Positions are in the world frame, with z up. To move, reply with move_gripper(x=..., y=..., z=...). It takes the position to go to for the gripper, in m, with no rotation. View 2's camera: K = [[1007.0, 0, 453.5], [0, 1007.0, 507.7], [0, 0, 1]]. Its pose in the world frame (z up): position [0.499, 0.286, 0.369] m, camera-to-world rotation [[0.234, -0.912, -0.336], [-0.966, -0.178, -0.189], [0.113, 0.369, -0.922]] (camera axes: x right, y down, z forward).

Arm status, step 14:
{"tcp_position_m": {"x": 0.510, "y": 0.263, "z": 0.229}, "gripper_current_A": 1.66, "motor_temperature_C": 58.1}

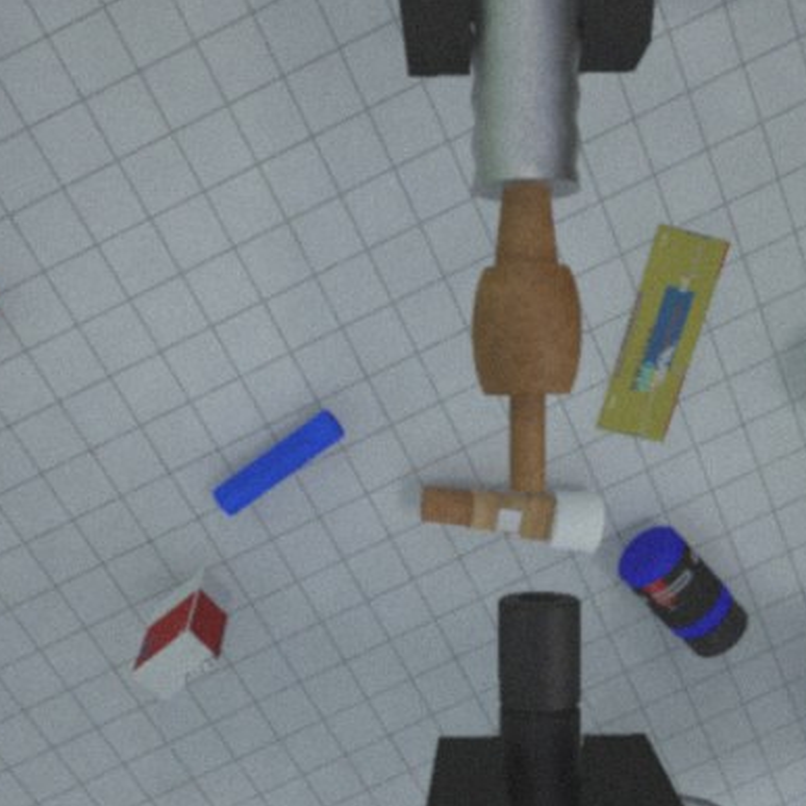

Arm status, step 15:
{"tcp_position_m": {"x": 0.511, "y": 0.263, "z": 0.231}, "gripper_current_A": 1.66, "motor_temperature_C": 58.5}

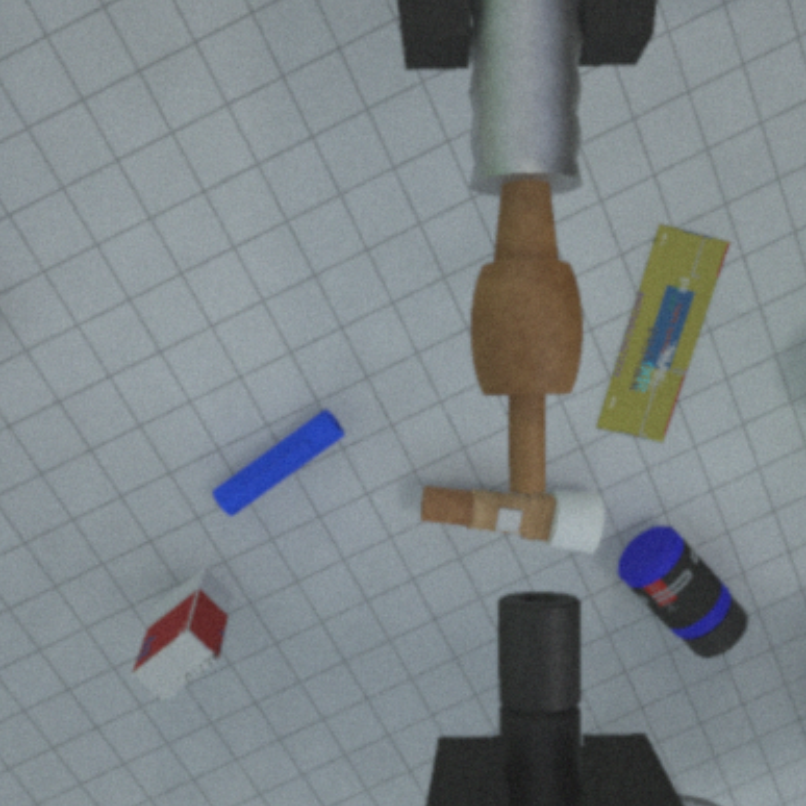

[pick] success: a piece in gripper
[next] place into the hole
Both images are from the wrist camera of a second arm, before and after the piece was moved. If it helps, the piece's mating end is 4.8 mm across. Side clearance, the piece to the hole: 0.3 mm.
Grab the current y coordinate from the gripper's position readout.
0.263
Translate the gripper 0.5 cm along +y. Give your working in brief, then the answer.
Now at {"x": 0.511, "y": 0.263, "z": 0.231}
Move by {"x": 0.000, "y": 0.005, "z": 0.000}
x: 0.511 + 0.000 = 0.511
y: 0.263 + 0.005 = 0.268
z: 0.231 + 0.000 = 0.231
Answer: move_gripper(x=0.511, y=0.268, z=0.231)
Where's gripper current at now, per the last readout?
1.66 A
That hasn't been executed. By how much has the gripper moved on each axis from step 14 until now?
{"x": 0.001, "y": 0.000, "z": 0.002}
